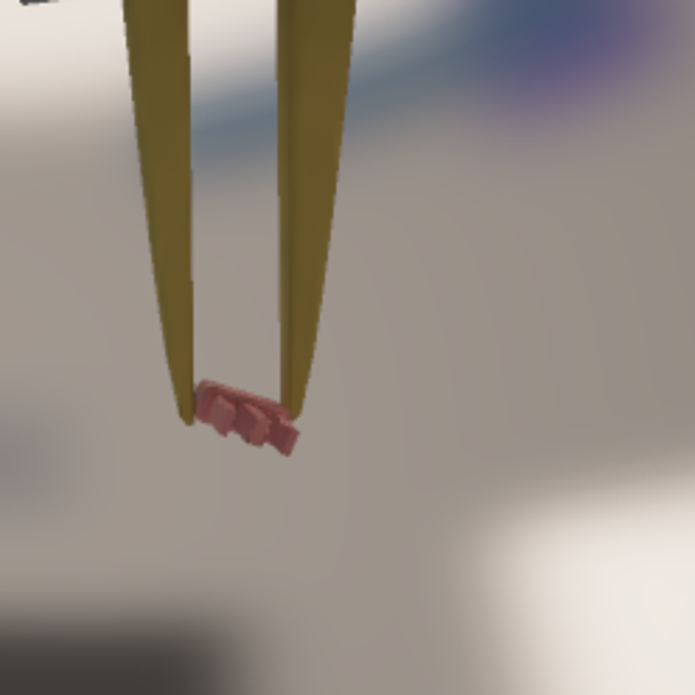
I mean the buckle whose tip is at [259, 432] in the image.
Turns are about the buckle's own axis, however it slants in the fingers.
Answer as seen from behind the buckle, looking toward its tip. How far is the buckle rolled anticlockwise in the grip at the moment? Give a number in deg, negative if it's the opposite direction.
21

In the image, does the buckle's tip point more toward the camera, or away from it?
toward

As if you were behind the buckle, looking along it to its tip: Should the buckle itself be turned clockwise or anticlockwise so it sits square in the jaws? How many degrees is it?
clockwise, 21°
